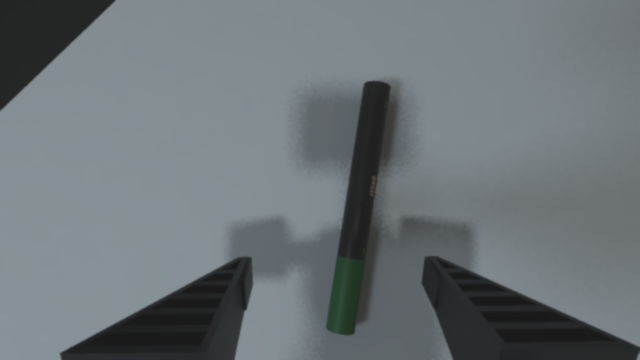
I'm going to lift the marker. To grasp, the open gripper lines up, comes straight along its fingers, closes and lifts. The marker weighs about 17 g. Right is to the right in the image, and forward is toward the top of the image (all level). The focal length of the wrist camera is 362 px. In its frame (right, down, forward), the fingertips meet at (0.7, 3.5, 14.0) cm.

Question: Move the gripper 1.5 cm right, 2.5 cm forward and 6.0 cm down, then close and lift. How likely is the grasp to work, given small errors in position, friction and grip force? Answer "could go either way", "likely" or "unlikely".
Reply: could go either way

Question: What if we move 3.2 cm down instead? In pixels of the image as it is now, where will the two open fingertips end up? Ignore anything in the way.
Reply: (263, 259) and (402, 259)

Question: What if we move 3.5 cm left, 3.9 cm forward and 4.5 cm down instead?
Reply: (199, 180) and (327, 180)

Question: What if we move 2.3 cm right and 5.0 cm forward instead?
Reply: (313, 142) and (477, 142)
